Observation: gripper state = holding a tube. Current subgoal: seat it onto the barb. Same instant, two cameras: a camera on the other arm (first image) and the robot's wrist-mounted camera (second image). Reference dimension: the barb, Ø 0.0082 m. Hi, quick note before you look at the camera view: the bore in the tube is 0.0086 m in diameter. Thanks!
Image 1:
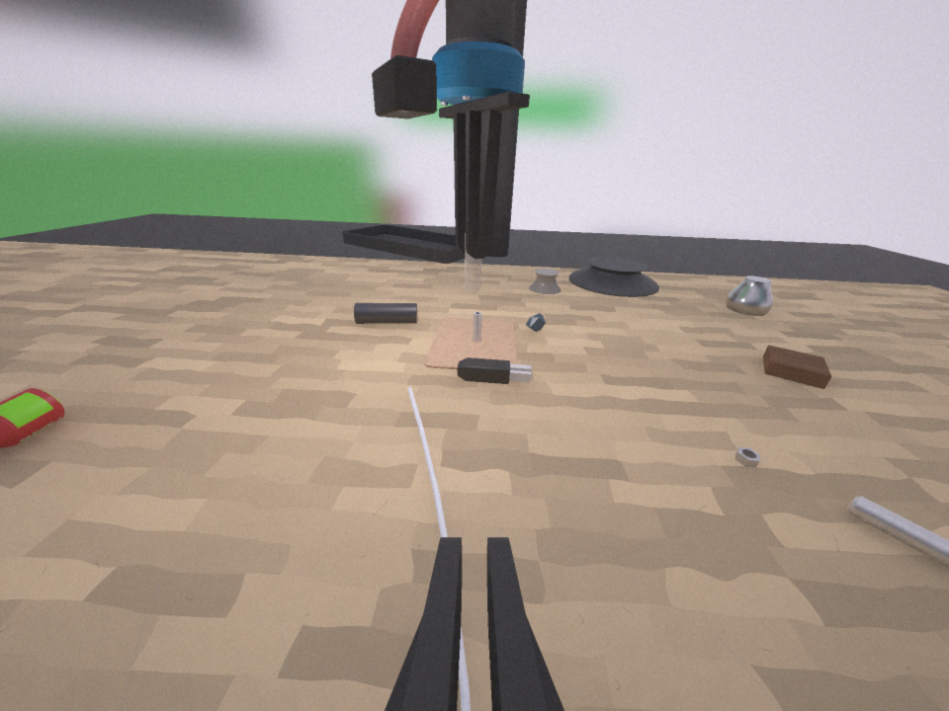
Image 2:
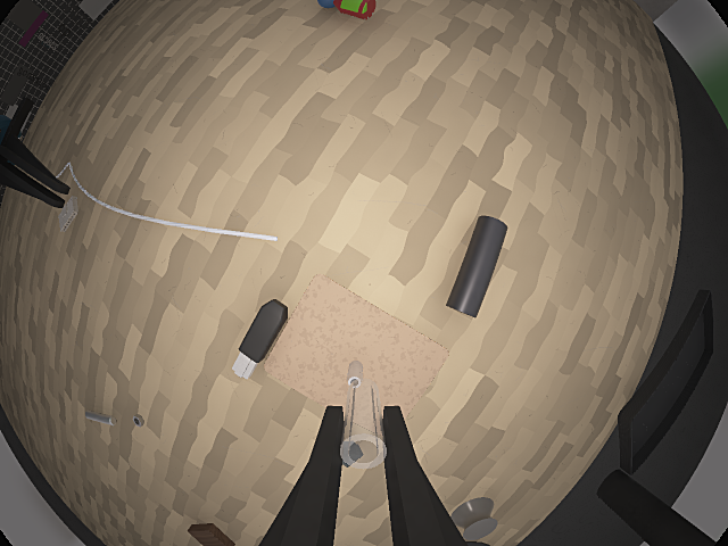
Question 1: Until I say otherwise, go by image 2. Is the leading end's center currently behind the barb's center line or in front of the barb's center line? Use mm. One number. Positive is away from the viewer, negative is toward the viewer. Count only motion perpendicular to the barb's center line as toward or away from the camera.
-3
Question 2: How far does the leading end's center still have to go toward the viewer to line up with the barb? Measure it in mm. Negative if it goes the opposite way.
-3
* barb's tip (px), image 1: [477, 313]
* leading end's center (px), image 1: [472, 290]
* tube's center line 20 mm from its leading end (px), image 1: [473, 265]
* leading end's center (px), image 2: [363, 391]
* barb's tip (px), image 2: [354, 382]
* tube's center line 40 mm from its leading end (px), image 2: [363, 443]
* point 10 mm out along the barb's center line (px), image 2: [353, 390]
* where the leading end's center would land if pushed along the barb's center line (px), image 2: [363, 376]
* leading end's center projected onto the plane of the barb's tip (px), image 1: [471, 311]
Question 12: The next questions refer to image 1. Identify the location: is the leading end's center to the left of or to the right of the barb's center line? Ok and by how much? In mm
left, 5 mm
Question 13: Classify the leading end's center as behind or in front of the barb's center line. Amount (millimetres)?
behind, 2 mm
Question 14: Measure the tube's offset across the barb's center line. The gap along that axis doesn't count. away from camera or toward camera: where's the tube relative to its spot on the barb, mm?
away from camera, 2 mm
